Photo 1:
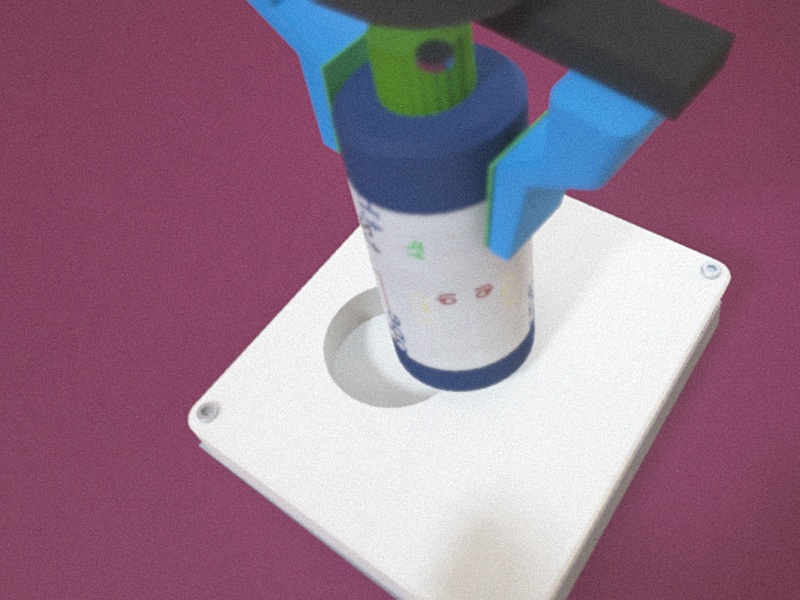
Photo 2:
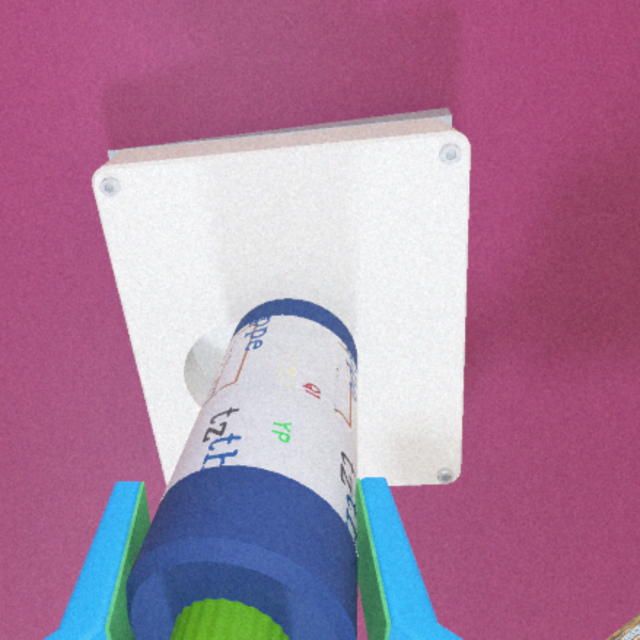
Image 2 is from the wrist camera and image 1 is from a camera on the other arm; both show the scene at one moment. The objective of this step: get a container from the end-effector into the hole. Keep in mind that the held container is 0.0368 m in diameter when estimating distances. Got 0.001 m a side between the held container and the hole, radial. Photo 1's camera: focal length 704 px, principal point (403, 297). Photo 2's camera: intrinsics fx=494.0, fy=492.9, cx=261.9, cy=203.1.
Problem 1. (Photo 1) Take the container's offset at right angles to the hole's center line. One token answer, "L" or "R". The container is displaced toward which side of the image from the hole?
R
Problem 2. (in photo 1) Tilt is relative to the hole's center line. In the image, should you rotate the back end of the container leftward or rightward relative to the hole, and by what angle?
Rightward, 3°
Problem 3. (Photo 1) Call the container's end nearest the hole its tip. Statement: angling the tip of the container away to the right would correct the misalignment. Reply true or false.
false
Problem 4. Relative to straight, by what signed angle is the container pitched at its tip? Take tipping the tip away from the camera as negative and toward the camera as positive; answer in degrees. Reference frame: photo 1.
+7°
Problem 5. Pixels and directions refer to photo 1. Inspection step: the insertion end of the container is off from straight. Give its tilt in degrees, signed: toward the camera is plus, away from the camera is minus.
7°
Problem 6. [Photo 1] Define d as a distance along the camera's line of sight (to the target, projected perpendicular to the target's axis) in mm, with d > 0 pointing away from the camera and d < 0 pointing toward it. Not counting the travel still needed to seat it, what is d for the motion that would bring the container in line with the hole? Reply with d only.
2.5
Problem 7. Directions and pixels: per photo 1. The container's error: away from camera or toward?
Toward the camera.
